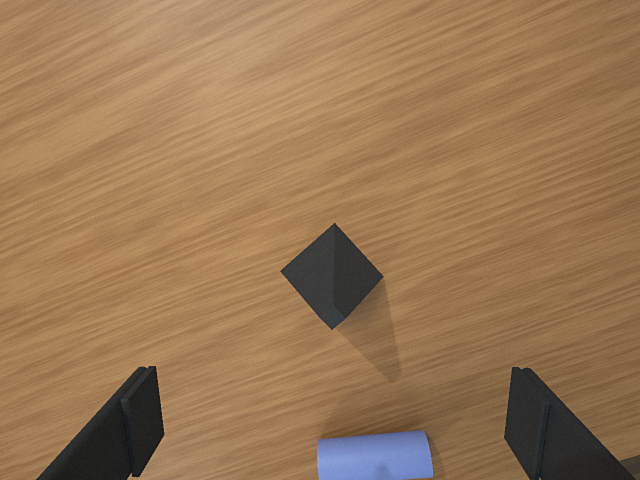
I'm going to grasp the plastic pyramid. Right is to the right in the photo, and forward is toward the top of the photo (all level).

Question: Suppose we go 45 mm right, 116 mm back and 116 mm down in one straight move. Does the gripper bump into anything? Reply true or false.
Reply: false
